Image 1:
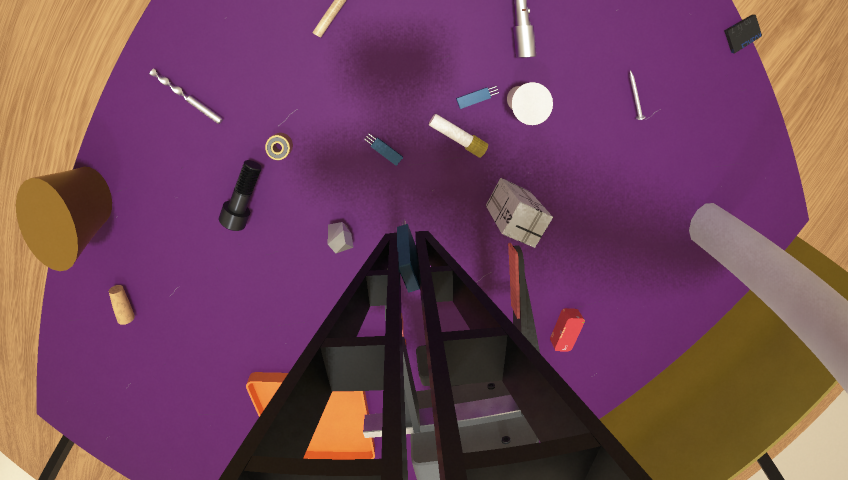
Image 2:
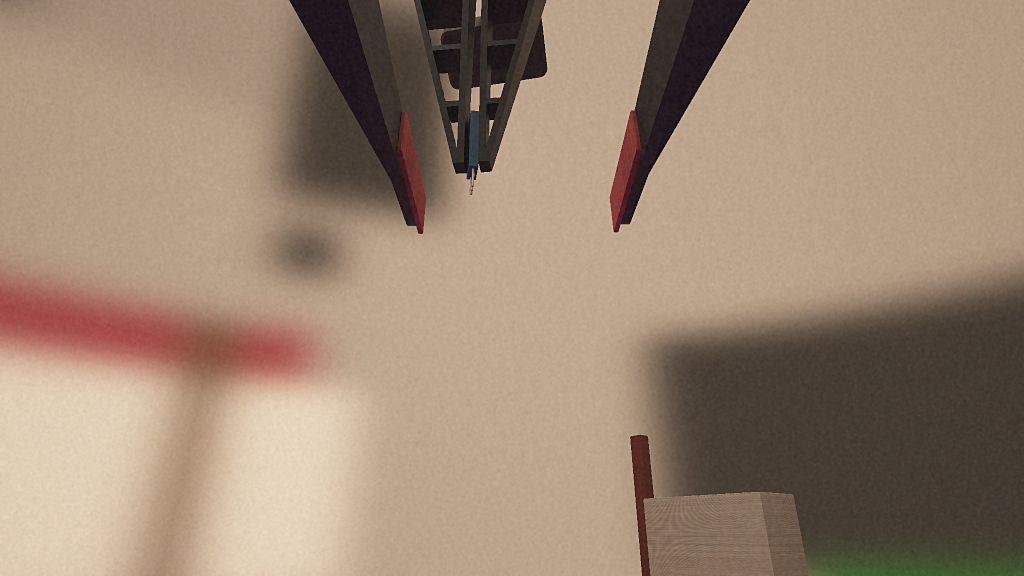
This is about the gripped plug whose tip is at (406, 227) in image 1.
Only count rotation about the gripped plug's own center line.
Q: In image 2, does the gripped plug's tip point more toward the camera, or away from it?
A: Toward
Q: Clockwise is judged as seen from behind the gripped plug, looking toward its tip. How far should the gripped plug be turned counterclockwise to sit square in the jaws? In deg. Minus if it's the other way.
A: -16
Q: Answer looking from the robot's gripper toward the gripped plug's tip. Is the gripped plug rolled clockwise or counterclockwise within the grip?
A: Counterclockwise
